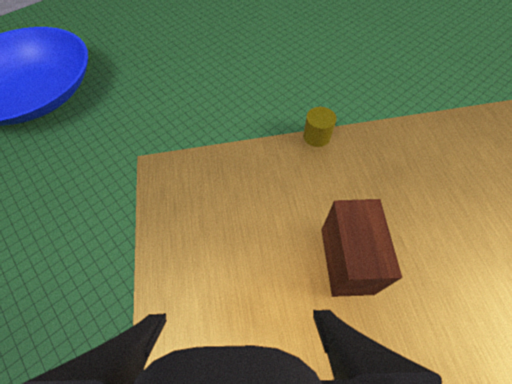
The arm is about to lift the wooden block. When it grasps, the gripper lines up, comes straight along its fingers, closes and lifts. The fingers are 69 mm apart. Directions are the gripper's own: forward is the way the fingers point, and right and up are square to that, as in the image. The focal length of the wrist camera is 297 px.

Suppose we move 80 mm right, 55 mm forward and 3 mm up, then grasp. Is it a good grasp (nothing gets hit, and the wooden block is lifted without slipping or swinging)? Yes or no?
Yes
